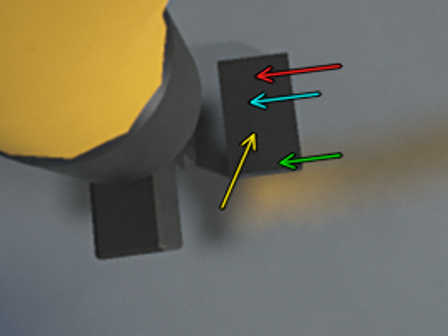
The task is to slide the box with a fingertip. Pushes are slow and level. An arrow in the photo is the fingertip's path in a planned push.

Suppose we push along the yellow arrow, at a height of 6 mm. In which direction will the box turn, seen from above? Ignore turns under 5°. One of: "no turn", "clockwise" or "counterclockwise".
no turn
